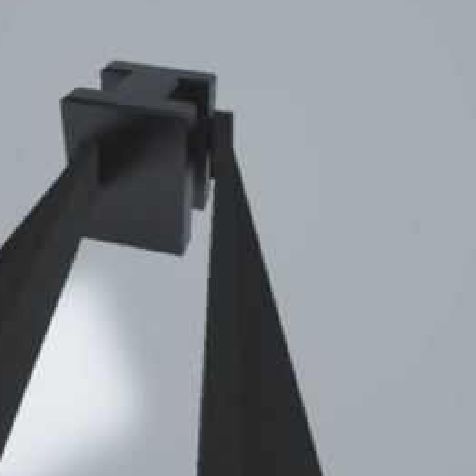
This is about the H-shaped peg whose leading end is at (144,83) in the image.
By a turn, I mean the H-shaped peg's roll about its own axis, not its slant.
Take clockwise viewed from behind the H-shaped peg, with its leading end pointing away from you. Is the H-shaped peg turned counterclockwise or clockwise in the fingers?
counterclockwise

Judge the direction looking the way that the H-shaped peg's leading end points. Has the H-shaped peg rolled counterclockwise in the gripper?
yes

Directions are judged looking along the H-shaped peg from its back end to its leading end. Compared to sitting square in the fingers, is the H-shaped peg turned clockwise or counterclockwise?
counterclockwise

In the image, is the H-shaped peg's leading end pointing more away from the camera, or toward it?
toward
